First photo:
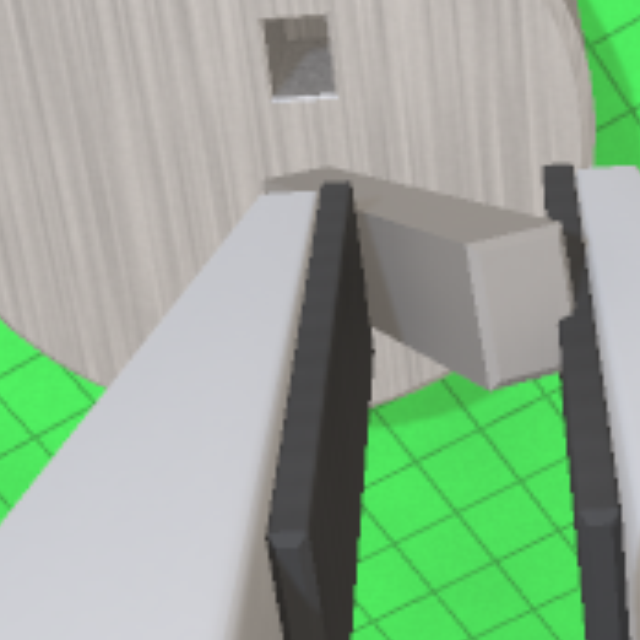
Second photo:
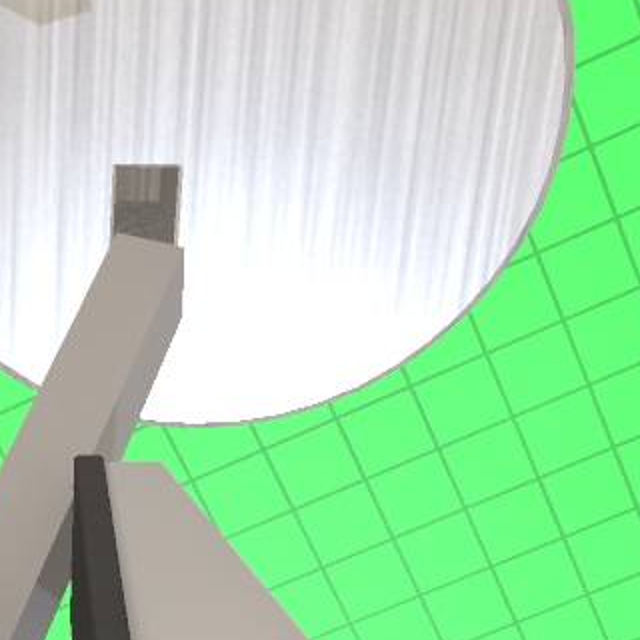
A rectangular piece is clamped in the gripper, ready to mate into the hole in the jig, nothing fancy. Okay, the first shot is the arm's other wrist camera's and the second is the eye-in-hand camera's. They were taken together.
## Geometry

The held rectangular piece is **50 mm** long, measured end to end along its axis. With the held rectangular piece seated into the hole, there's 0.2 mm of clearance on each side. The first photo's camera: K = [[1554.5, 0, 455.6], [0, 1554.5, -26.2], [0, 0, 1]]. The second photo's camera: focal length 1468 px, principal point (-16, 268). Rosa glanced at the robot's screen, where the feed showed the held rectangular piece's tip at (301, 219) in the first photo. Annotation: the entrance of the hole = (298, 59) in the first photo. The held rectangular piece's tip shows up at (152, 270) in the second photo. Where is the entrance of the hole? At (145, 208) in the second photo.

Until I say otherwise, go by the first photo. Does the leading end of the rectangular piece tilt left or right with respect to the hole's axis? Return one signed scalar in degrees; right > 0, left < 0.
-15
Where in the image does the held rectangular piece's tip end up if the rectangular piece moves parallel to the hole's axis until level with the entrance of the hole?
(324, 88)
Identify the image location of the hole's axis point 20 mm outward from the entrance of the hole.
(277, 157)
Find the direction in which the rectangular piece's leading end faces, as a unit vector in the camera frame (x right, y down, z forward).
[-0.34, 0.05, 0.94]
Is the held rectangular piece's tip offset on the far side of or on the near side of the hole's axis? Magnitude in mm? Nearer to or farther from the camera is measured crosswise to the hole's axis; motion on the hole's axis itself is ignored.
2.7 mm to the far side
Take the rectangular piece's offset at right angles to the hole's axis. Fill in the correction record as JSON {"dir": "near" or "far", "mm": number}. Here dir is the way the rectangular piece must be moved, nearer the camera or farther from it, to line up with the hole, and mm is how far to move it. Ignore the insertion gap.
{"dir": "near", "mm": 2.7}
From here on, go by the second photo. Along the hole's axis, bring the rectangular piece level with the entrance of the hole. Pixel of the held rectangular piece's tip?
(125, 176)
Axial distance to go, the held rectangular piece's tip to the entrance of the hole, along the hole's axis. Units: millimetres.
25.0 mm
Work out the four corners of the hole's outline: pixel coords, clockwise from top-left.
(116, 167), (179, 168), (174, 248), (112, 247)
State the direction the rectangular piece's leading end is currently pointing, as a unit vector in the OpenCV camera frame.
[0.38, -0.67, 0.64]
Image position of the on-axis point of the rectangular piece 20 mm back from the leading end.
(71, 446)
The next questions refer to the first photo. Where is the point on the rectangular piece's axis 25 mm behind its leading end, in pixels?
(390, 253)
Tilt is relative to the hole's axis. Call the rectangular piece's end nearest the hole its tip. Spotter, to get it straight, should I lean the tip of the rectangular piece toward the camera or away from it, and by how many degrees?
Toward the camera, 29°
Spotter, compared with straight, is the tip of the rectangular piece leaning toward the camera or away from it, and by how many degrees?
Away from the camera, 29°
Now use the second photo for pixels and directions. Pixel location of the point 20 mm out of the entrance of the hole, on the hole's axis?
(168, 285)
